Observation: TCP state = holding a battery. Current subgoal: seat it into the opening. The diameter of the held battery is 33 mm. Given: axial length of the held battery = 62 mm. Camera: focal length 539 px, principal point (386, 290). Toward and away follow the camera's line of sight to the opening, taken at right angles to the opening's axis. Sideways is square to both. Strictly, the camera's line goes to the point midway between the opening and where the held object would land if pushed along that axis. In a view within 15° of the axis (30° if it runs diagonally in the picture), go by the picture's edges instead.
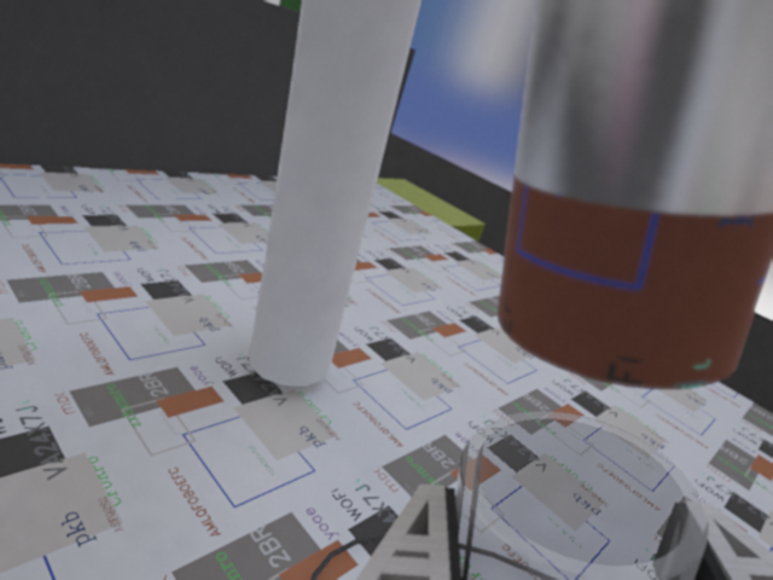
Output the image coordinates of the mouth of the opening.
(577, 479)

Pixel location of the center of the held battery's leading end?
(609, 329)

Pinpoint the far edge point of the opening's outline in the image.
(588, 424)

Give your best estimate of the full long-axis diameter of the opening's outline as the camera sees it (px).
223

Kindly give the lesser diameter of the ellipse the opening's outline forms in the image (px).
132

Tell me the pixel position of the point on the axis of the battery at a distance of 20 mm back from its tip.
(638, 196)

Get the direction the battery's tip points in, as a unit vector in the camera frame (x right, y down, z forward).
[-0.03, 0.92, 0.39]

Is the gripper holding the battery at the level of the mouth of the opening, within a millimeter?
No

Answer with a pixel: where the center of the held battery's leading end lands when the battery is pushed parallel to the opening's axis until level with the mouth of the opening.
(577, 479)

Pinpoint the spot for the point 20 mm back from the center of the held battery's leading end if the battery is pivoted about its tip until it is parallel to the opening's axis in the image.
(638, 196)

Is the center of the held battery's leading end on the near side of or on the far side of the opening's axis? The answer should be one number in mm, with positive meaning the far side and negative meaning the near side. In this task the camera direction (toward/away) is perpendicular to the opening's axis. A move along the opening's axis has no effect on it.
0.0

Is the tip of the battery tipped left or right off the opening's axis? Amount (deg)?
0°
